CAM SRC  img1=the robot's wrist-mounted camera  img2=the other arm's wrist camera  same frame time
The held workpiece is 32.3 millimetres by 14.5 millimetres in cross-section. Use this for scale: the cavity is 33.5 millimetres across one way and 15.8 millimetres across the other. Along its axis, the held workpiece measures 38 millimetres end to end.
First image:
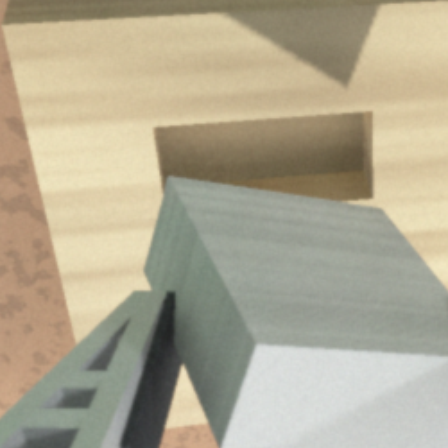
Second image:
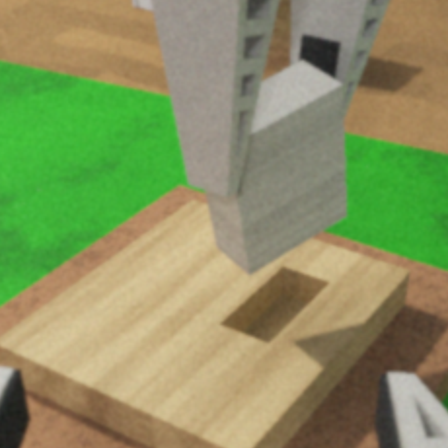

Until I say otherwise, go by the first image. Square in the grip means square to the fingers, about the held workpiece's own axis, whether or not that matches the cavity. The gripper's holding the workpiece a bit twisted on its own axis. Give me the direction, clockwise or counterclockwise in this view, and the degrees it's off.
Clockwise, 21°

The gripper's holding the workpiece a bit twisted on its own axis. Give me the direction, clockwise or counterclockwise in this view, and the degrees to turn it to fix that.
Counterclockwise, 21°

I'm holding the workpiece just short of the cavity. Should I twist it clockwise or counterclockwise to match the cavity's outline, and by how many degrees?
Counterclockwise, 21 degrees.

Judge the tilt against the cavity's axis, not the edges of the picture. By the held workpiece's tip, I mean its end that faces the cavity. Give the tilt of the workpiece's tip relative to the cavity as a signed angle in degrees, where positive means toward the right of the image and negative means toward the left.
-12°

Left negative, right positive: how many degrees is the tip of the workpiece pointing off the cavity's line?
-12°

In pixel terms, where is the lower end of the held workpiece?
(266, 237)

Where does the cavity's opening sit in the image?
(268, 164)

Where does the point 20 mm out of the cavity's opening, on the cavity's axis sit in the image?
(281, 231)

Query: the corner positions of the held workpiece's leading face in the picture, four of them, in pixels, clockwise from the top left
(168, 175), (381, 207), (350, 290), (142, 270)

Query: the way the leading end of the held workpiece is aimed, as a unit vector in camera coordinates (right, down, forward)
[-0.41, -0.57, 0.71]

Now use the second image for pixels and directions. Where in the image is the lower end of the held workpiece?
(282, 231)

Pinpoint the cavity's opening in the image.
(276, 302)

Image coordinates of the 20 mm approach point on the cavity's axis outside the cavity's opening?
(277, 239)

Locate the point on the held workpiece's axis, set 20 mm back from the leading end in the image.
(274, 168)

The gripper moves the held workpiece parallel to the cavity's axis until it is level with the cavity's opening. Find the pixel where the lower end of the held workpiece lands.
(280, 298)

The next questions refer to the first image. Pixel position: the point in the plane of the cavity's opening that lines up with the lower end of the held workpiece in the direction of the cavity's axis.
(253, 166)
